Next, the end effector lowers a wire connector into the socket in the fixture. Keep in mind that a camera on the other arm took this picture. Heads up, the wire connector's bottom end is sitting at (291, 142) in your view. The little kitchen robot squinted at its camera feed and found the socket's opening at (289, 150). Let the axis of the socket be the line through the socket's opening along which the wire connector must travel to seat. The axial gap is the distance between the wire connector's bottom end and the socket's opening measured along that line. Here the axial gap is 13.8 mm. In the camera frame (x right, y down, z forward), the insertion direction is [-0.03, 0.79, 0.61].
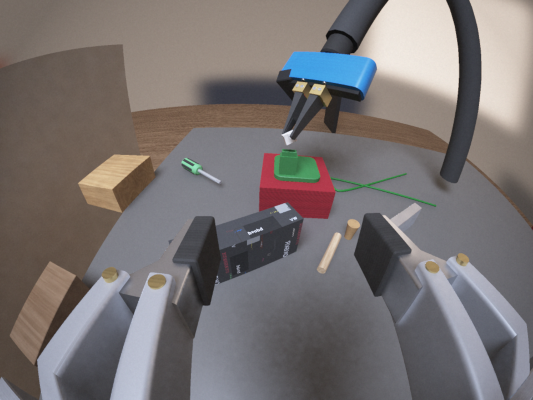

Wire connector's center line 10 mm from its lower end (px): (289, 135)
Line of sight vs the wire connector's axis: 69°
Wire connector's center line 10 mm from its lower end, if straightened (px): (292, 135)
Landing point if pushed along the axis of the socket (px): (290, 152)
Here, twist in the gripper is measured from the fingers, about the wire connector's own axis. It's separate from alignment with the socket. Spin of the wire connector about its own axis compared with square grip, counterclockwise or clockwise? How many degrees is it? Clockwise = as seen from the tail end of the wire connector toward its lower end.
Unclear from this view: somewhere between 45° clockwise and 5° clockwise. A closer look or another angle would help.
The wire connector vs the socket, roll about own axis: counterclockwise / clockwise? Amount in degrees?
Can't tell exactly from this view: probably between 14° counterclockwise and 54° counterclockwise. I'd look again from closer, or from another side.
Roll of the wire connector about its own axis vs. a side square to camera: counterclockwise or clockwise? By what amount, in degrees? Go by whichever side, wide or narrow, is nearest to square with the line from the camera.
Unclear from this view: somewhere between 11° counterclockwise and 50° counterclockwise. A closer look or another angle would help.
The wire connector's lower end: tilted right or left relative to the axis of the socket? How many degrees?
Right, 22°
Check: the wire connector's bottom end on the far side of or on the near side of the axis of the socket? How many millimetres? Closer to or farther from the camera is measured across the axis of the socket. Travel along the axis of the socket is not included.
Can't tell exactly from this view: somewhere between 14.0 mm to the near side and 0.0 mm. I'd look again from closer, or from another side.
